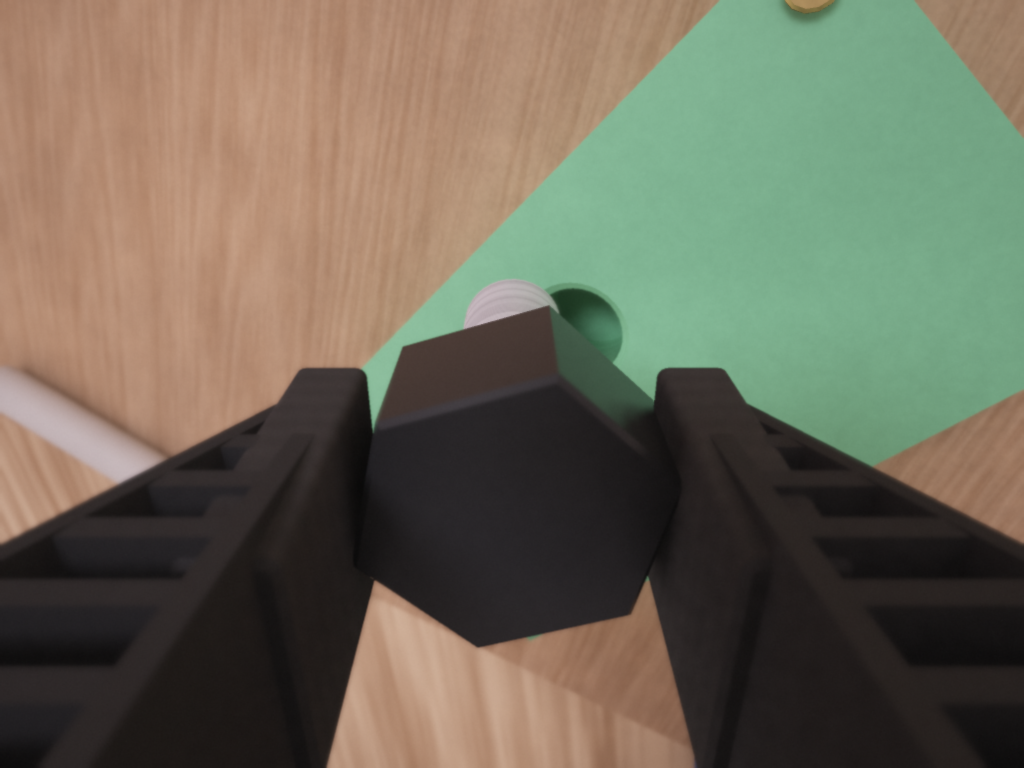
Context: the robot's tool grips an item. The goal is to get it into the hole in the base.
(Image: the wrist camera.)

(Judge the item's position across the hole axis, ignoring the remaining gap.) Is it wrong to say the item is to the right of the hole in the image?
Yes

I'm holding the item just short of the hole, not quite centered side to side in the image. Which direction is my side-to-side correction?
Rightward.

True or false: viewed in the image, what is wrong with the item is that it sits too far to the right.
False

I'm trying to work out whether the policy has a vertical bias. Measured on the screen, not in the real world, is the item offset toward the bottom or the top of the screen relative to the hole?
Top

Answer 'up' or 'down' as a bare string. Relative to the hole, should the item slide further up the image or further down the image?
down

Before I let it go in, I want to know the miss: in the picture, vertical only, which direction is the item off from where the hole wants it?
Up

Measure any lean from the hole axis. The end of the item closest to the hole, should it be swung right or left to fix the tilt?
It should be swung right.

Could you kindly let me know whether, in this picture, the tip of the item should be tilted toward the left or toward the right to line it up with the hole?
The tip should be tilted toward the right.

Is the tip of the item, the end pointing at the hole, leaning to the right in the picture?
No
